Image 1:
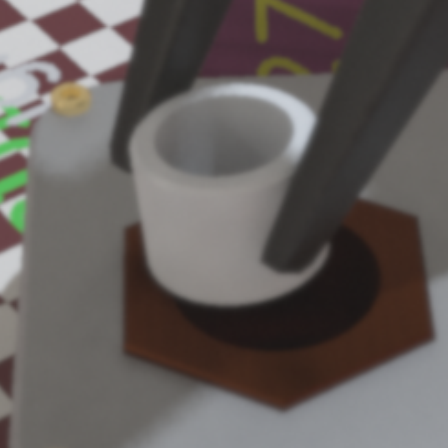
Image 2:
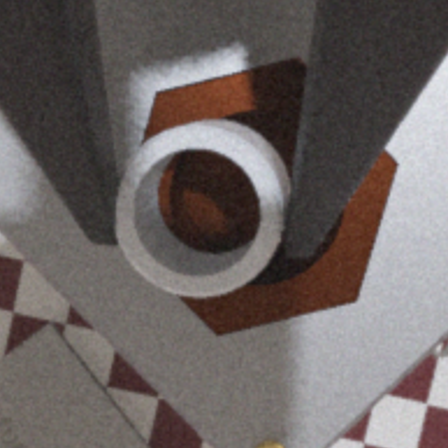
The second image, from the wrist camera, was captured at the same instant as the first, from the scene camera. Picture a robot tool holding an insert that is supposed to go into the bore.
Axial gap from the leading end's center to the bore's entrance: 1.2 mm
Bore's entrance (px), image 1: x=275, y=277
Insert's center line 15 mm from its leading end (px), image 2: x=198, y=211
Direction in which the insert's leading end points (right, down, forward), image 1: [0.07, 0.76, 0.65]
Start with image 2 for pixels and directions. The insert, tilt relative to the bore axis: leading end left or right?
Right
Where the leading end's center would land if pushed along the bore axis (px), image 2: x=214, y=196
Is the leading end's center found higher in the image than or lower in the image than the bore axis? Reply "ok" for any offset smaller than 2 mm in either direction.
ok
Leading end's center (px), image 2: x=214, y=196
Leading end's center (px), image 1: x=238, y=245
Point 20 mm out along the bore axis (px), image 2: x=258, y=217
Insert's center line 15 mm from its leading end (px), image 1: x=225, y=144
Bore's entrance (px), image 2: x=257, y=198
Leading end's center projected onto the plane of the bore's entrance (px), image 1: x=238, y=253
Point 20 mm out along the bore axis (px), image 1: x=273, y=146
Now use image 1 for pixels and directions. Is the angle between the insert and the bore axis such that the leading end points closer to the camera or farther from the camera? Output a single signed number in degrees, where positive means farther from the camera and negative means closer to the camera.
-4
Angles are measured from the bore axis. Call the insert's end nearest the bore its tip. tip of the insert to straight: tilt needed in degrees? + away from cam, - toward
+4°
